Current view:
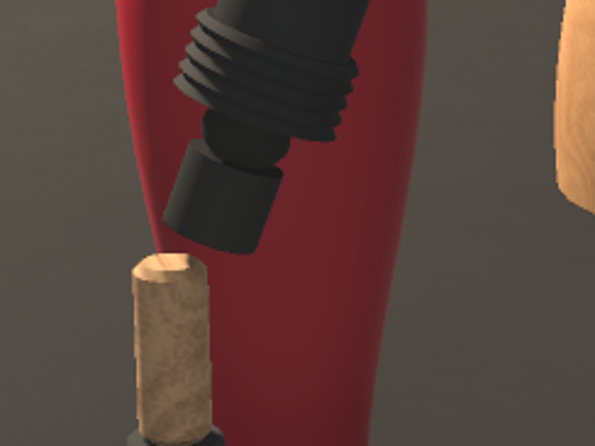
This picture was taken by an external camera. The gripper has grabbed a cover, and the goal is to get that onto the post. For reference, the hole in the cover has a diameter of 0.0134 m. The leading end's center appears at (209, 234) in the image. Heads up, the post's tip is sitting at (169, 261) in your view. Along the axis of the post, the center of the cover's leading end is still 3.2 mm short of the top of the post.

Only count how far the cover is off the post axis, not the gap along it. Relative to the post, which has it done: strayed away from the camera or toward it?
away
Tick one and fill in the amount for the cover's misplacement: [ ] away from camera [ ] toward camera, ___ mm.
Away from camera, 4.7 mm
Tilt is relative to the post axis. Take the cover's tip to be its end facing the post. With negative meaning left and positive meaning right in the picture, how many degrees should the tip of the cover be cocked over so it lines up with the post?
21°
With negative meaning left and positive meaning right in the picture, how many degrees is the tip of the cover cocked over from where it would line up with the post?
-21°
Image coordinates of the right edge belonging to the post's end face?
(197, 260)
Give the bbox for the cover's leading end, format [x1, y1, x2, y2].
[162, 214, 255, 255]
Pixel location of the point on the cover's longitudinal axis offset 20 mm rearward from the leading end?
(247, 128)
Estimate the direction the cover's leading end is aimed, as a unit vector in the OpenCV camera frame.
[-0.33, 0.93, 0.17]
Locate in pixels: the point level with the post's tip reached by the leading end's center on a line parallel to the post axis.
(209, 251)
